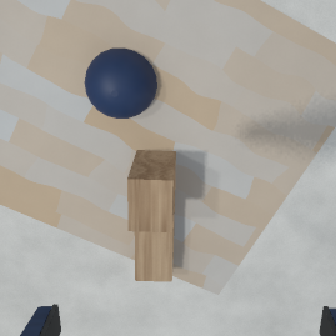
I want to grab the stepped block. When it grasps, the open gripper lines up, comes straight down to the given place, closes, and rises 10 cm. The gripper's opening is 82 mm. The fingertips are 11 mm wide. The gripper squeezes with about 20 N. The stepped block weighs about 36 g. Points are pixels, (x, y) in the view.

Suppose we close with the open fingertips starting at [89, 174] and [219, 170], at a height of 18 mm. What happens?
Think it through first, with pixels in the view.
Way in: clear.
The fingers overlap it by 21 mm from their tips.
Width at the pads: 26 mm
Once gripped, the pads press on it head-on.
Weight: about 36 g
Center of mass: [154, 210], 30 mm horizontally from the middle of where it's gripped
The pads can hold that.
Answer: It's held firmly, and lifts cleanly.
